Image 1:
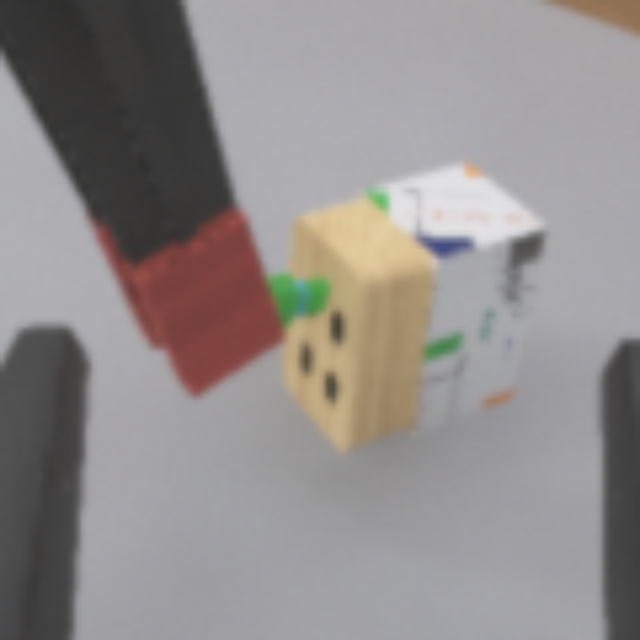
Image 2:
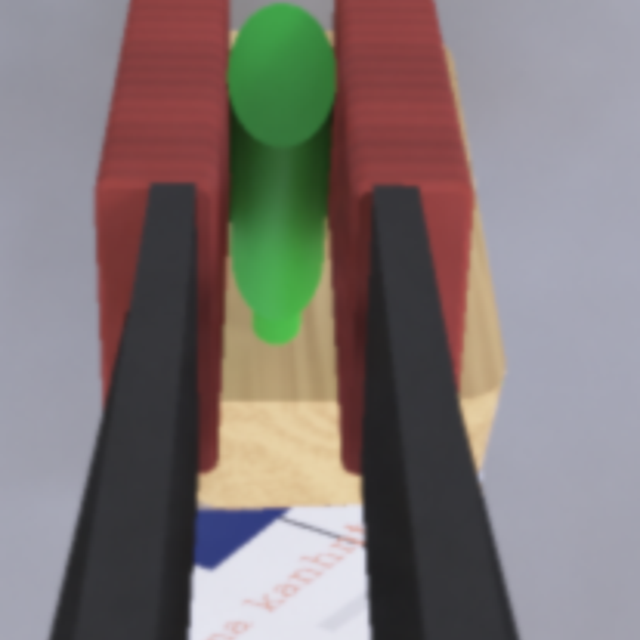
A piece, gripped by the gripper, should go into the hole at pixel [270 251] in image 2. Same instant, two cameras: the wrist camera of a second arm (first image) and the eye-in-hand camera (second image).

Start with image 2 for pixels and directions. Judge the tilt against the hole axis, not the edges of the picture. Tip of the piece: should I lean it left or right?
Left.
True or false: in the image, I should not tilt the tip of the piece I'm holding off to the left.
False
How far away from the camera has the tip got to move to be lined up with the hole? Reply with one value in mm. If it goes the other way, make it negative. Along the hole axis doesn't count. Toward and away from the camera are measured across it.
10.5
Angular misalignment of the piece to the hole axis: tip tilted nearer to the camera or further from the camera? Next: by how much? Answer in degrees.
8.9° further
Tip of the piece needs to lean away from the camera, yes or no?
No
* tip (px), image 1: (322, 294)
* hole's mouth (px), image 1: (337, 327)
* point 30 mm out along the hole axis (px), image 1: (216, 365)
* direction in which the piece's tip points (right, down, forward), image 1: [0.80, -0.18, 0.57]
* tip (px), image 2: (276, 306)
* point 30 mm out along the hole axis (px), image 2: (287, 32)
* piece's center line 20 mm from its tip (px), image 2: (279, 190)
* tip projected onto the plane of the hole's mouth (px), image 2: (273, 336)
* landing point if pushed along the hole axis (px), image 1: (341, 289)
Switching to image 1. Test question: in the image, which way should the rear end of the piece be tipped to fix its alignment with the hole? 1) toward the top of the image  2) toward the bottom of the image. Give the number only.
2
